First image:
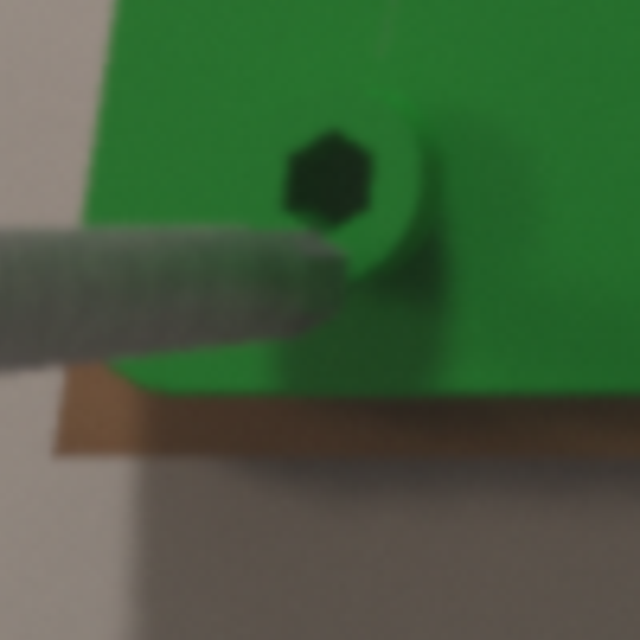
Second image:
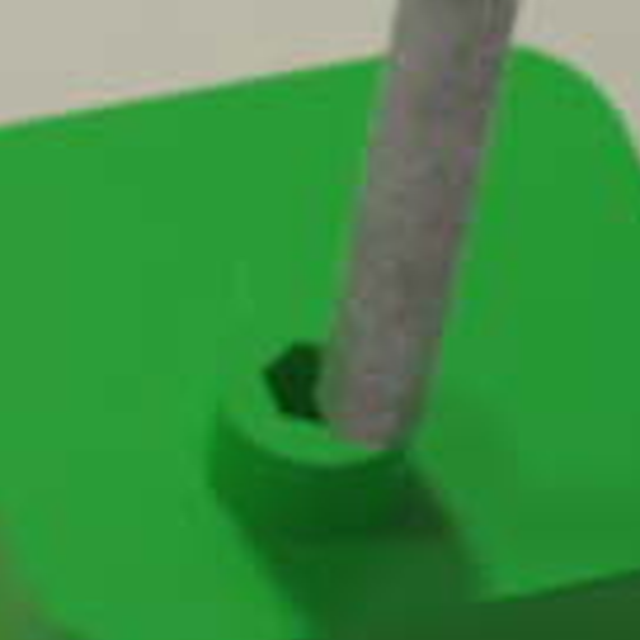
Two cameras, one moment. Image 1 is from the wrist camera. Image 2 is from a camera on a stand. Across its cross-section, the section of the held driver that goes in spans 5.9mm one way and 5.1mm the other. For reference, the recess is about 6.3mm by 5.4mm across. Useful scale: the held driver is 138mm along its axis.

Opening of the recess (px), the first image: (328, 184)
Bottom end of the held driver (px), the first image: (305, 282)
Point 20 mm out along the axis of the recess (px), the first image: (228, 178)
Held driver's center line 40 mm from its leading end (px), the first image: (60, 298)
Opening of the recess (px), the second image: (318, 383)
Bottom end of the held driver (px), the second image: (367, 414)
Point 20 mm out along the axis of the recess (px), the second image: (370, 129)
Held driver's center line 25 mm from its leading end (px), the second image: (439, 86)
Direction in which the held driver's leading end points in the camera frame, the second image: [-0.04, 0.57, 0.82]
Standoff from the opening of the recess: 4 mm
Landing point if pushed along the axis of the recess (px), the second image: (358, 457)
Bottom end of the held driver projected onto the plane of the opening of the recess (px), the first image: (322, 281)
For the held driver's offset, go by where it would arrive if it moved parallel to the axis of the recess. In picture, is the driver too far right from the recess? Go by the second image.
Yes
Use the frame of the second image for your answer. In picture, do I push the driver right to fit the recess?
No
